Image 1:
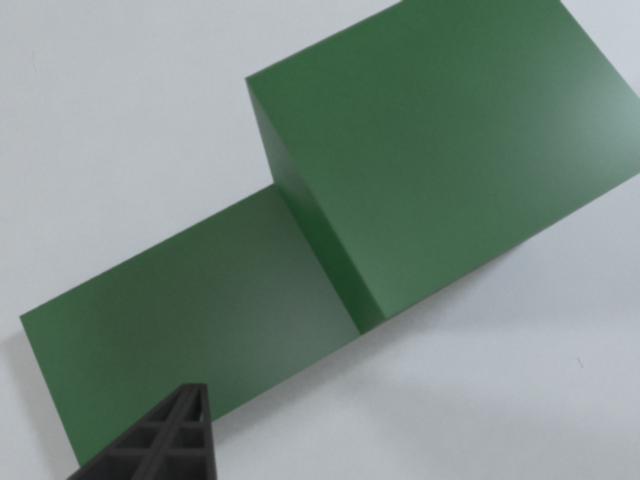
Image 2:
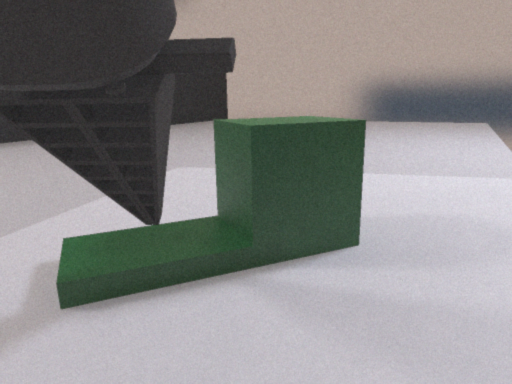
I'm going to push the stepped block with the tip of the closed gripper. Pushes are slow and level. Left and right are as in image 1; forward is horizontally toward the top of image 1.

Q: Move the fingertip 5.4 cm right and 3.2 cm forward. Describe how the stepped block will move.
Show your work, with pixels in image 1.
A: The push goes from [195, 393] to [409, 265].
In image 1, it goes mostly right.
The center of mass is at [375, 208].
The push's line passes below the center of mass.
Pushing right, below the center of mass, turns it counterclockwise.
Answer: It slides, and turns counterclockwise by about 15° (seen from above).

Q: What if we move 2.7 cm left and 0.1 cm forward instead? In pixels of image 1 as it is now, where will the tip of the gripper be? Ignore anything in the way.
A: [87, 387]

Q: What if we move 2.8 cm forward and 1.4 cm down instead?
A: [214, 290]
